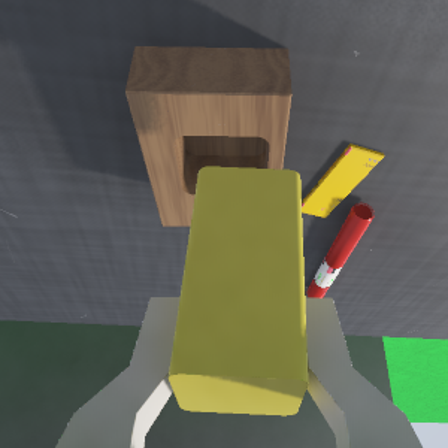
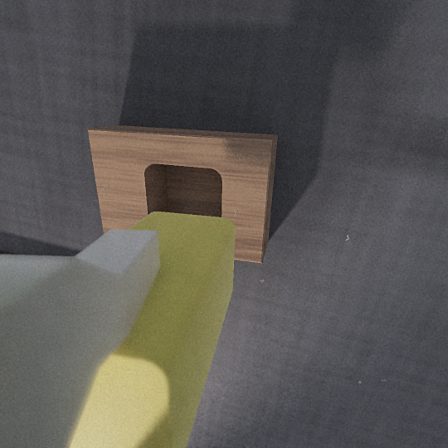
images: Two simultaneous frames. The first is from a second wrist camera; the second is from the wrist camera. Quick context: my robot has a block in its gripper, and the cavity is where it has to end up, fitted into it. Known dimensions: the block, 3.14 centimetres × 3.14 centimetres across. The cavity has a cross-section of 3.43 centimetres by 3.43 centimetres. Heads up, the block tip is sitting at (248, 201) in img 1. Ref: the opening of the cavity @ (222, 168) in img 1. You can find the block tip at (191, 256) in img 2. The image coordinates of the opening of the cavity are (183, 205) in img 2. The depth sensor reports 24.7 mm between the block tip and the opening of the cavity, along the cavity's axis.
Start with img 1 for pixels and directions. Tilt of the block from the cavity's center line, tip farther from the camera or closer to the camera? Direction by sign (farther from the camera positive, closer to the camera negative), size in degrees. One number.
3.8
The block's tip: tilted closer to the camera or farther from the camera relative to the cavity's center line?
farther
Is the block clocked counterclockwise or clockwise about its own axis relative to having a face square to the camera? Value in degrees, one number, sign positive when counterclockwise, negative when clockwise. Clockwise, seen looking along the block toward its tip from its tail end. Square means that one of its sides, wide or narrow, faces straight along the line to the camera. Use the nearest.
0.9
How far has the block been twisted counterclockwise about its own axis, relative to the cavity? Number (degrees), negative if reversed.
0.0
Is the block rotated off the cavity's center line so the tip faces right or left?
right
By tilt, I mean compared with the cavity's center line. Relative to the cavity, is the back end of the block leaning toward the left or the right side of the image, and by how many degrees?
Toward the left side, 2.4 degrees
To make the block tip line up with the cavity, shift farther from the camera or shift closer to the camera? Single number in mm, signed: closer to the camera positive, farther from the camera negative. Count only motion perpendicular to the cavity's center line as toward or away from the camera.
-13
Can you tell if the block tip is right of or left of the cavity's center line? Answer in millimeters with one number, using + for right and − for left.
9
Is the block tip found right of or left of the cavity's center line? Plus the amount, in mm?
9 mm right
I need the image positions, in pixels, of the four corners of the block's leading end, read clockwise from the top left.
(197, 165), (301, 170), (291, 231), (203, 227)
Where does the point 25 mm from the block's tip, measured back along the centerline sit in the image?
(245, 266)
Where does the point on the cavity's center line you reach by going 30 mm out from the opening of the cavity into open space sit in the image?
(220, 235)
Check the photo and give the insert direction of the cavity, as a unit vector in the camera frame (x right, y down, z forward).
[0.00, -0.85, 0.53]
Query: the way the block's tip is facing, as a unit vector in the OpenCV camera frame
[0.04, -0.81, 0.59]
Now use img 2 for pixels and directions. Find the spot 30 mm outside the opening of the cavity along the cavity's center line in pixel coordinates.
(149, 233)
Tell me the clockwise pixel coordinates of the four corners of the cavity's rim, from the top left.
(143, 162), (222, 169), (221, 246), (149, 237)
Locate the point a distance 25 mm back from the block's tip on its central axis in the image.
(164, 294)
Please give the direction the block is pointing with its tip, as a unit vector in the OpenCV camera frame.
[0.15, -0.34, 0.93]
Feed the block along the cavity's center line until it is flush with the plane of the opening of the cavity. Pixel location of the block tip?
(211, 229)
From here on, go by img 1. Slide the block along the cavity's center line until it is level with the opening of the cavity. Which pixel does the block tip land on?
(248, 145)
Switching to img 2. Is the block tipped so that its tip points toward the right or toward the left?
Its tip points toward the left.
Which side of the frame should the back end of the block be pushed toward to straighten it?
Left
